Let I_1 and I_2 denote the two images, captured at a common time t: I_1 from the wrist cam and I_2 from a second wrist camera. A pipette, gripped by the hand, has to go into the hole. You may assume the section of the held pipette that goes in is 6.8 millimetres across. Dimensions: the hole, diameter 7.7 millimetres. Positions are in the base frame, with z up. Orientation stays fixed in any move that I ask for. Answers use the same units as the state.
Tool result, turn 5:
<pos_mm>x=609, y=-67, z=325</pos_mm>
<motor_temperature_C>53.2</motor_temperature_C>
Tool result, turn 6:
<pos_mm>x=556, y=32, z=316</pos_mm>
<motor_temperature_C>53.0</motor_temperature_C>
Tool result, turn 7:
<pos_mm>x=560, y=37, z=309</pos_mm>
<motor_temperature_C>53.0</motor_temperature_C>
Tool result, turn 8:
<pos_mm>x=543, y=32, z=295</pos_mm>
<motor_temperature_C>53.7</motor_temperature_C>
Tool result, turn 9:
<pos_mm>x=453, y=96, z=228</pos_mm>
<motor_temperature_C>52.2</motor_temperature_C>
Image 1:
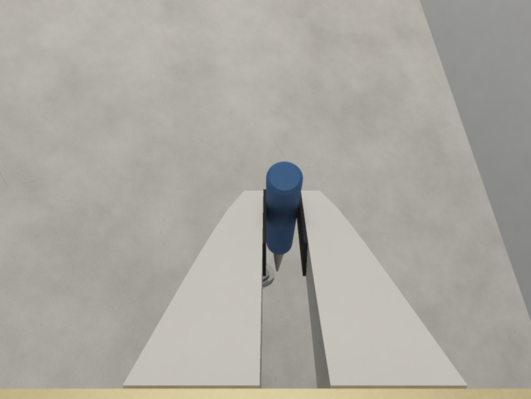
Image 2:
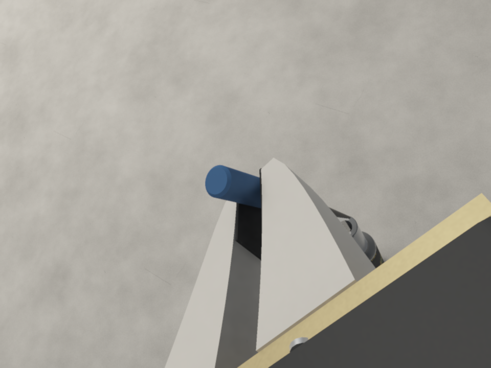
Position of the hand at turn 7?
x=560, y=37, z=309
